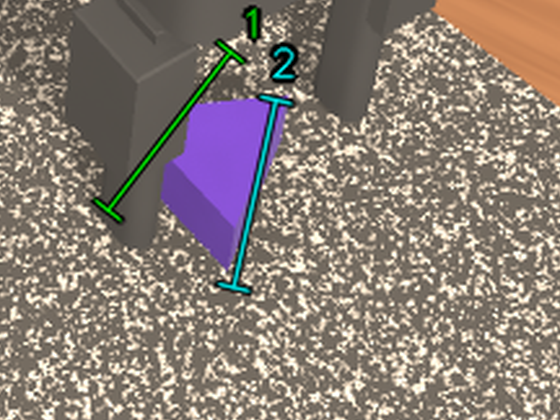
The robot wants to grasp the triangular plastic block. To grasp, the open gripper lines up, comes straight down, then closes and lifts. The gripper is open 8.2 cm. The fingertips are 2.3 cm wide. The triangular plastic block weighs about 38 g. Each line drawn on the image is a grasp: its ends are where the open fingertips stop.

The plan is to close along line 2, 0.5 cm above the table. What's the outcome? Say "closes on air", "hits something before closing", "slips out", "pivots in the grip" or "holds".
holds
